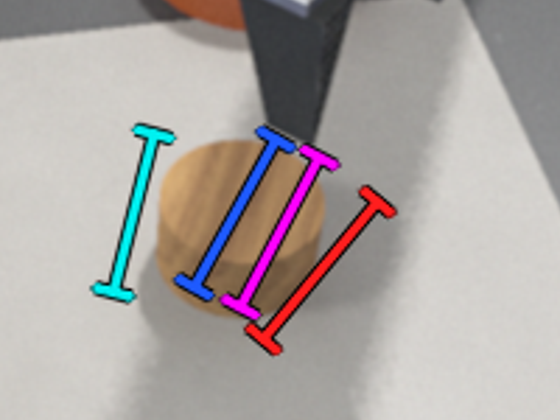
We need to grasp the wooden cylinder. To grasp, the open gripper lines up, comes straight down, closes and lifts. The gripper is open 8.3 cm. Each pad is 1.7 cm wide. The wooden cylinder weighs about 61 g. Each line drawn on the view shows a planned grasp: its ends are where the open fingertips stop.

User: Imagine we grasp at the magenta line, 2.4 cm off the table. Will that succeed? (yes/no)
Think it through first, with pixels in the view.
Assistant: Open fingertips: (240, 307) and (319, 157)
Way in: clear.
The fingers overlap it by 0.9 cm from their tips.
Width at the pads: 6.0 cm
Once gripped, the pads press on it about 15° from head-on.
Weight: about 61 g
Center of mass: (239, 227), 1.6 cm horizontally from the middle of where it's gripped
The pads can hold that.
Answer: yes
